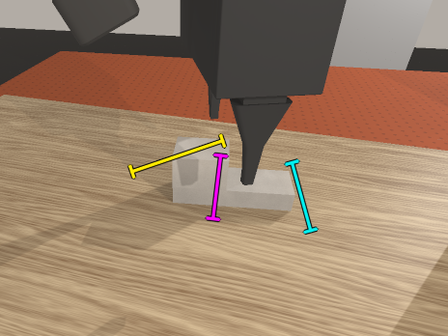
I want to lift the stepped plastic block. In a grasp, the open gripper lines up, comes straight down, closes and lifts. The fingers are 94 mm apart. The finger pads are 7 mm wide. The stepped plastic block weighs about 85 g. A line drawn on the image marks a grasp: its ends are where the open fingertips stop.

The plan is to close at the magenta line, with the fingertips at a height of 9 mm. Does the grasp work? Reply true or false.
true
